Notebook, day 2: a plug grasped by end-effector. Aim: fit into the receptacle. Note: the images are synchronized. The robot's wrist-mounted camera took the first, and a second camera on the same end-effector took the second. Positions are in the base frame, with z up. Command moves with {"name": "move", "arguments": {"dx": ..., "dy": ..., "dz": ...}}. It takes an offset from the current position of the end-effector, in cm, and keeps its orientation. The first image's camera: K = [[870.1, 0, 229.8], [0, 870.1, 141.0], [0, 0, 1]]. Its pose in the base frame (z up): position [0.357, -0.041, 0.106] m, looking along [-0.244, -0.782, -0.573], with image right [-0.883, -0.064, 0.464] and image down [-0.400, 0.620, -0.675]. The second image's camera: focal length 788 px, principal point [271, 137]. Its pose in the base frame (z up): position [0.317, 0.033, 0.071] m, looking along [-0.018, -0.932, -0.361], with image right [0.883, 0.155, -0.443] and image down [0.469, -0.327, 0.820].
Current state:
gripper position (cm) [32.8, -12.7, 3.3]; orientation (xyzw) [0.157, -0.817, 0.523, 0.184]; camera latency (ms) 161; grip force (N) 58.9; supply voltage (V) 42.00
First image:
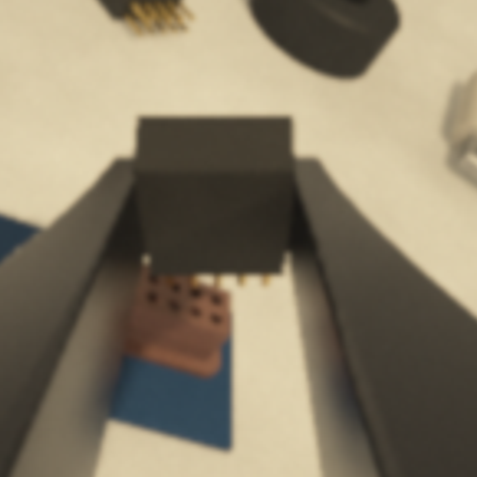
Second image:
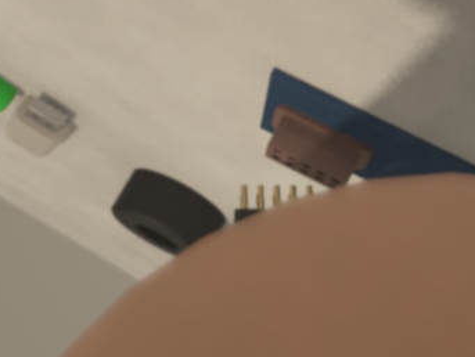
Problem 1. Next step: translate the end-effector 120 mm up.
{"name": "move", "arguments": {"dx": 0.0, "dy": 0.0, "dz": 12.0}}
